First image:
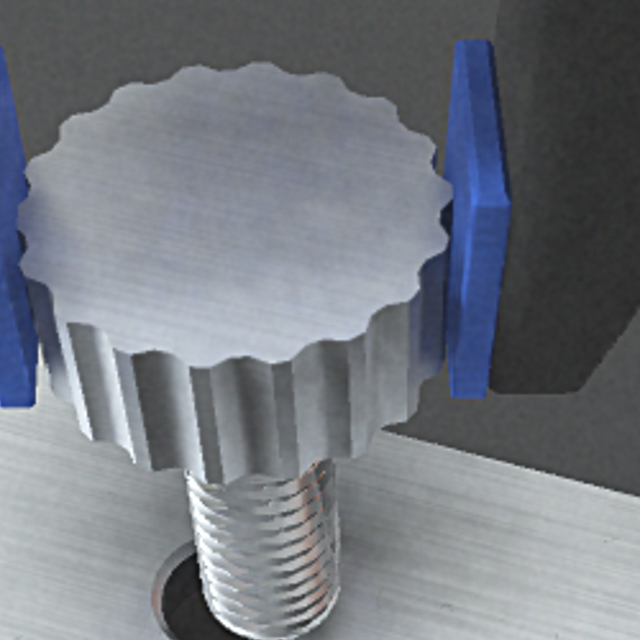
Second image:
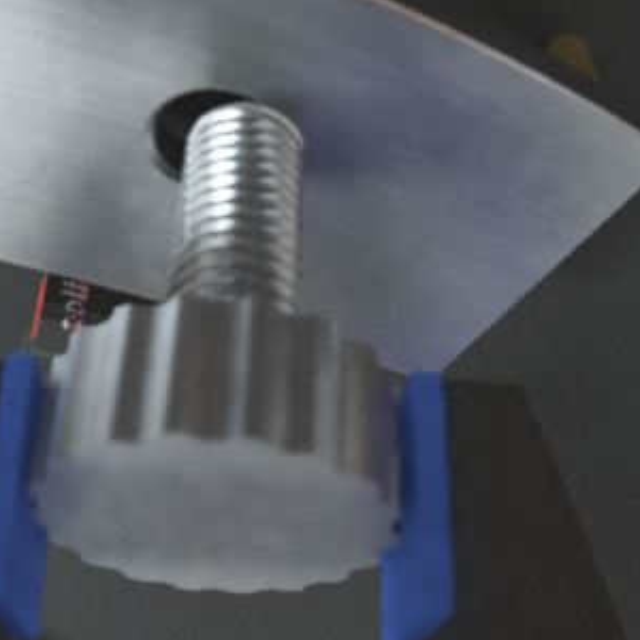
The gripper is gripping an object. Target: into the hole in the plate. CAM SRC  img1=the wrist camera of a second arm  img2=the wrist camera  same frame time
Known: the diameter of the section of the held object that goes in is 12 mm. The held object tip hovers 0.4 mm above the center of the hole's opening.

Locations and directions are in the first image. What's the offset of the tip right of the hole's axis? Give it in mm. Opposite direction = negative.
+3
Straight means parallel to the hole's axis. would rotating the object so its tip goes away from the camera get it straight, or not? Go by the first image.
no
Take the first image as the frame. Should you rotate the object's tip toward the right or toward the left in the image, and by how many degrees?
Toward the left, 2.2°
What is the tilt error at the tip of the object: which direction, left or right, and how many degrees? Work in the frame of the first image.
Right, 2.2°
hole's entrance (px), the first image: [233, 593]
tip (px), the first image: [273, 587]
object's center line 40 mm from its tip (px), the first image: [236, 238]
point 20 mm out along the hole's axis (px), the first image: [222, 436]
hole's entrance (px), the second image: [212, 141]
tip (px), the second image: [246, 144]
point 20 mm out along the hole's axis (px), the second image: [203, 285]
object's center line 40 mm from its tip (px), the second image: [215, 493]
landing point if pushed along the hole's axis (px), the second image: [246, 141]
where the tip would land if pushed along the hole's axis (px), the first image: [273, 590]
